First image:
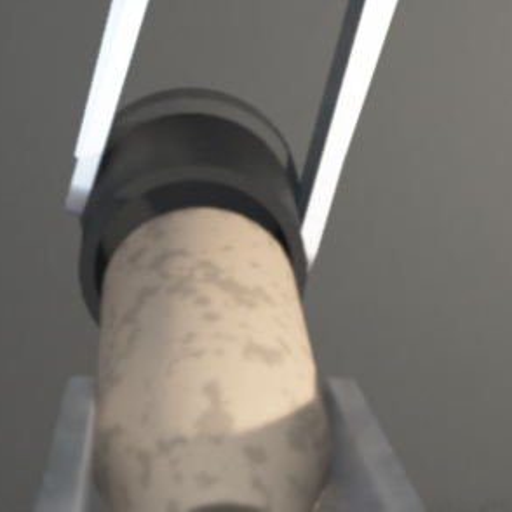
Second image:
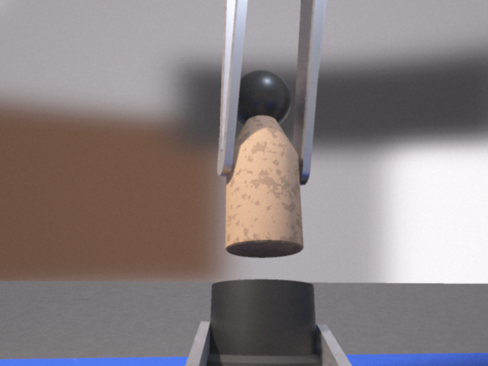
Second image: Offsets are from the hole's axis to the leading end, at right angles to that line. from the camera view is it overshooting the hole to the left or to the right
to the right

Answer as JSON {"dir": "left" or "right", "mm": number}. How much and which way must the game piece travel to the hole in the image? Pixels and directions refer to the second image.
{"dir": "left", "mm": 1}

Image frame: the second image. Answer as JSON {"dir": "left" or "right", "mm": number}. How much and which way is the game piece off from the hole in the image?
{"dir": "right", "mm": 1}

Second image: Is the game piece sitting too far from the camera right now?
No

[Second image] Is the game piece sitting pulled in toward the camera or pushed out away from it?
Pulled in toward the camera, 3 mm.
